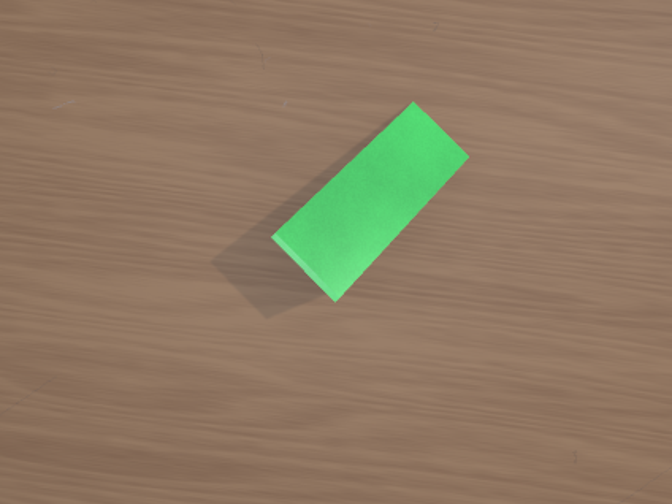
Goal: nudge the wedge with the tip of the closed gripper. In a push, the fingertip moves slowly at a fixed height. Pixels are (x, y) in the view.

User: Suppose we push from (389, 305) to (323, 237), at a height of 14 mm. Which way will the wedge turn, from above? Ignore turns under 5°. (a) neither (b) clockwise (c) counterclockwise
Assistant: b
